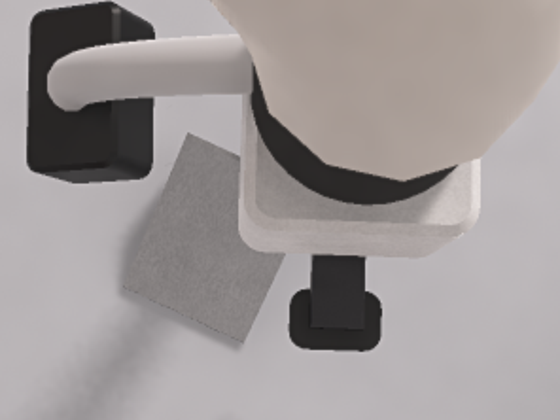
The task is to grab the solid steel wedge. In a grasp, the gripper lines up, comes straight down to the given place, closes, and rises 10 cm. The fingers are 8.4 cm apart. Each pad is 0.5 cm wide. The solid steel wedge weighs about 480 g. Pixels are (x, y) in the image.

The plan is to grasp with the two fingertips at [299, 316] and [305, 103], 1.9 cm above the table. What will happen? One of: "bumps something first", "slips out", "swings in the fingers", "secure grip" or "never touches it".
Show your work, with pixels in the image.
Way in: clear.
The fingers overlap it by 1.4 cm from their tips.
They meet a corner or a slope.
That's too steep for friction to hold.
Answer: slips out
